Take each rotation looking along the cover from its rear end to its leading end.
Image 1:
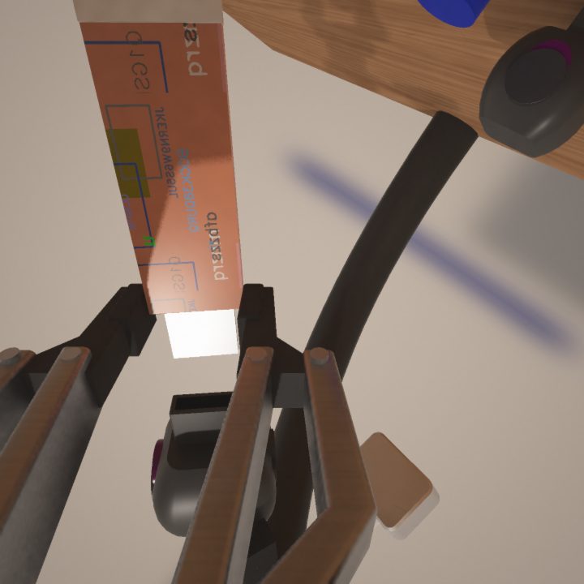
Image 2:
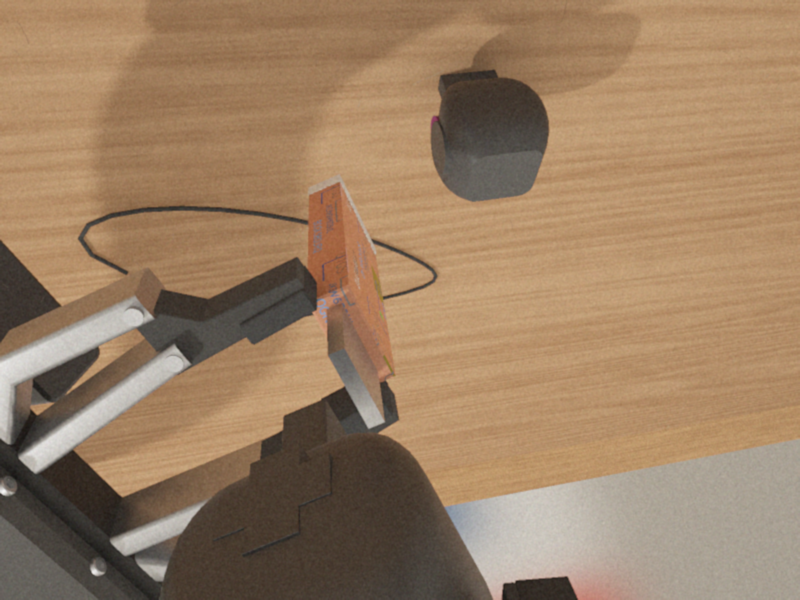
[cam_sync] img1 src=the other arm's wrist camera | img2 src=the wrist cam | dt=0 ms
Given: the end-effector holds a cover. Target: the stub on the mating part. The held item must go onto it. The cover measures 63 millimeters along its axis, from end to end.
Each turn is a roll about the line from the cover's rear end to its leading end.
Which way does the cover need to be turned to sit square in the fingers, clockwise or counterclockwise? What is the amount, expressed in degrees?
clockwise, 23°
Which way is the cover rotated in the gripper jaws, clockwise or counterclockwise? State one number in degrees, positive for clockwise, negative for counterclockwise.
-23
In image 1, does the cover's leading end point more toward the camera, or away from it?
toward
